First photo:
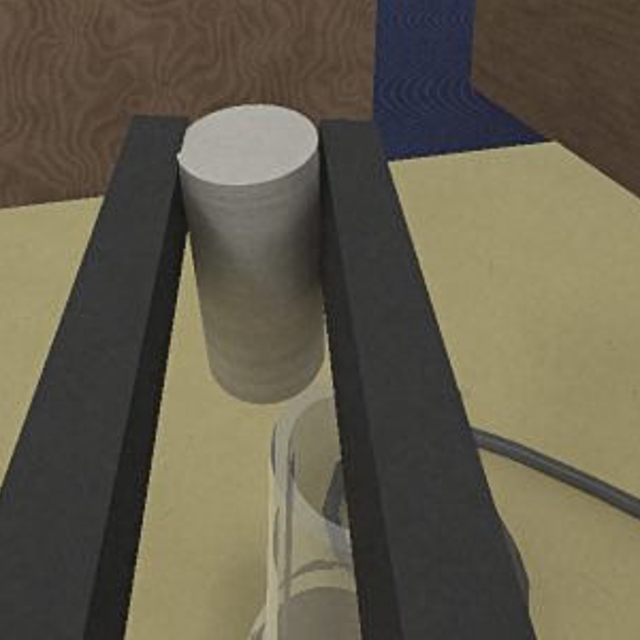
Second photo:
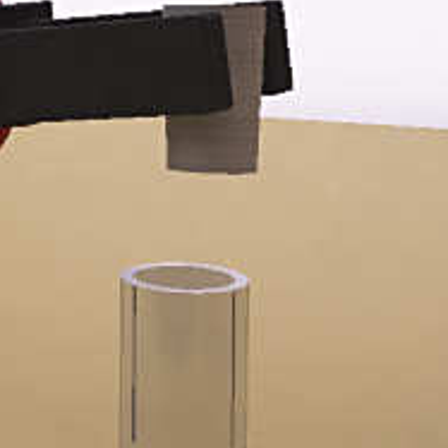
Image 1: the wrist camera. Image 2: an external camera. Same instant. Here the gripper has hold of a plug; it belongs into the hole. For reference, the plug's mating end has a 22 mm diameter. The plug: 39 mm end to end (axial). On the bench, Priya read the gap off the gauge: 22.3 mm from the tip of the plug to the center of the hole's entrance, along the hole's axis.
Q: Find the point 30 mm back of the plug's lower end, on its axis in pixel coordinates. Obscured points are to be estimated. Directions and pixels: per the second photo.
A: (213, 42)

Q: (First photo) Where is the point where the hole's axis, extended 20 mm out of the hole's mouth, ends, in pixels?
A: (355, 354)

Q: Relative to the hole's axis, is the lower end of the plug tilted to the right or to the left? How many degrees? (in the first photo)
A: Right, 6 degrees

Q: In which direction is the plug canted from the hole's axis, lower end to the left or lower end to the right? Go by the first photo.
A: Right

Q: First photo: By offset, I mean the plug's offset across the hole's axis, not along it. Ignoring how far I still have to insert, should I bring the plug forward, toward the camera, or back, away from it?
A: I should bring it back.

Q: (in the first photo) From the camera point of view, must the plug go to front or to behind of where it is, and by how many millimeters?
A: To behind, 2.8 mm

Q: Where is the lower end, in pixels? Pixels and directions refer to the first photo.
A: (266, 344)

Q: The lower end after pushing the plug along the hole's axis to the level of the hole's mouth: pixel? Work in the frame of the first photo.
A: (263, 459)

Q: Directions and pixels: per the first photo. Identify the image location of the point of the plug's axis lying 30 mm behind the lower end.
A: (251, 188)

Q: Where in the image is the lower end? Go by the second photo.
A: (211, 170)

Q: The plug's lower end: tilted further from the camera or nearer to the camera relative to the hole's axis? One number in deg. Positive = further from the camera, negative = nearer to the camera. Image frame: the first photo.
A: 3

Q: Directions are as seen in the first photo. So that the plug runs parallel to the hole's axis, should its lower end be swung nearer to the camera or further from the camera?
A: Nearer

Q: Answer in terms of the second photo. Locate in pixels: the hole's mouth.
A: (184, 277)

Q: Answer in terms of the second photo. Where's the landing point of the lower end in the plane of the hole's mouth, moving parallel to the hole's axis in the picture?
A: (210, 264)

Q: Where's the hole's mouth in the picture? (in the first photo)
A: (351, 455)

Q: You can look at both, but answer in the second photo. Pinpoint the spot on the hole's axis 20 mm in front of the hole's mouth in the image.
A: (184, 191)

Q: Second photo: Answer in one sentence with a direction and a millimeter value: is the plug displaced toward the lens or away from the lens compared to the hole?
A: It is displaced 14.6 mm away from the lens.

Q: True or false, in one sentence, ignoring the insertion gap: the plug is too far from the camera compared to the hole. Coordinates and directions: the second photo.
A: True, it is too far from the camera.
